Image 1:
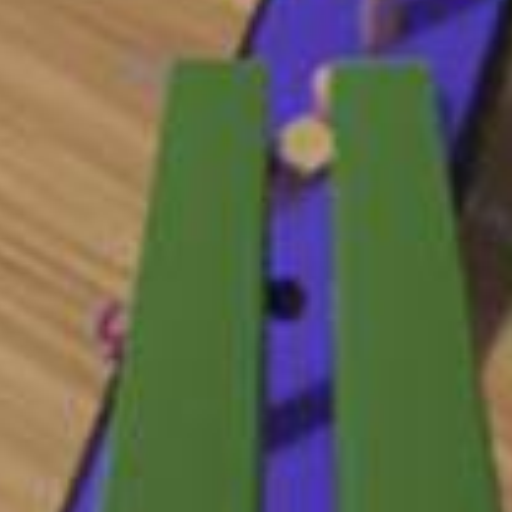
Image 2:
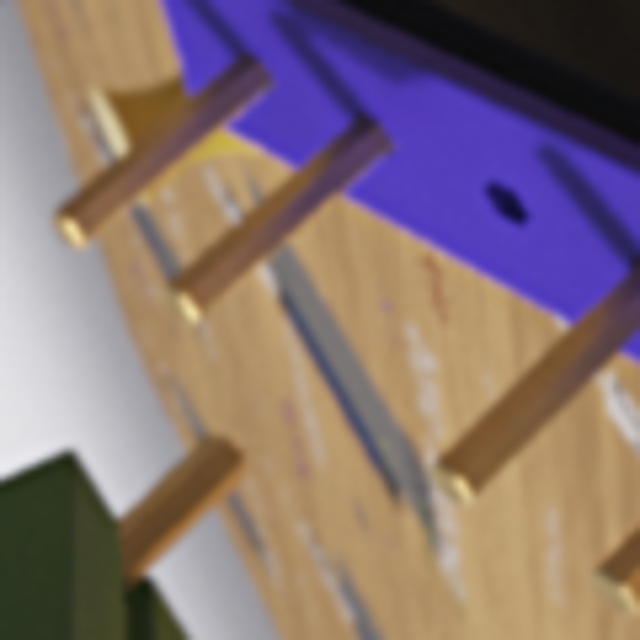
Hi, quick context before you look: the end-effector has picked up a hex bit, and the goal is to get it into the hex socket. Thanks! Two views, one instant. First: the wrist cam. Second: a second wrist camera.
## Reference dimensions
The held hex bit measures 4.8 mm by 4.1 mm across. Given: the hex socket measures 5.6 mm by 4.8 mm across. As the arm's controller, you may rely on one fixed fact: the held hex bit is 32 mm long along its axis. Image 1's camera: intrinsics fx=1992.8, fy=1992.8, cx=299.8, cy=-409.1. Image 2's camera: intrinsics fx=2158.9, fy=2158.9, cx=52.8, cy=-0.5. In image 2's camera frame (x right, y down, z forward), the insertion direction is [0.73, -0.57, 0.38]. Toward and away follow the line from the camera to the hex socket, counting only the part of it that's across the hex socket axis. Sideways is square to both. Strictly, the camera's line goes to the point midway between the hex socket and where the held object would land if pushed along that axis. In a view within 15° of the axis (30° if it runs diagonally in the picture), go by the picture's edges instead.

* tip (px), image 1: [279, 196]
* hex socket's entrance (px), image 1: [285, 299]
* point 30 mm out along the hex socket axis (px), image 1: [282, 224]
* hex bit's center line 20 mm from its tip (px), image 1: [296, 166]
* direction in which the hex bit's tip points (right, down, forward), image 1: [-0.08, 0.41, 0.91]
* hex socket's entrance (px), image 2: [506, 203]
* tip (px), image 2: [229, 452]
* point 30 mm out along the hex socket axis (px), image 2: [276, 417]
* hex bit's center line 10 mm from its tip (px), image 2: [151, 527]
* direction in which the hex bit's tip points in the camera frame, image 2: [0.68, -0.50, 0.53]
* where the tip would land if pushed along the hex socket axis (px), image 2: [497, 203]
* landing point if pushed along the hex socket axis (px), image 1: [283, 287]
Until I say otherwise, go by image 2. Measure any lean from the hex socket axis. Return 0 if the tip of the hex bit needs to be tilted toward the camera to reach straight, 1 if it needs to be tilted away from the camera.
0
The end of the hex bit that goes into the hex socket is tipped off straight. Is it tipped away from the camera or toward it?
away
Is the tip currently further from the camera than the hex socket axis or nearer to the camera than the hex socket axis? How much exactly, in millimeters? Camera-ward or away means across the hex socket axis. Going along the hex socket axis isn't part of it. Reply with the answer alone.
1.2 mm further
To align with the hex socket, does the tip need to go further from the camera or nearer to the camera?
nearer
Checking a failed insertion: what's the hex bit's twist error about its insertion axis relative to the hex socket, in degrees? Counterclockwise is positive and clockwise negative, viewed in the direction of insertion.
20°
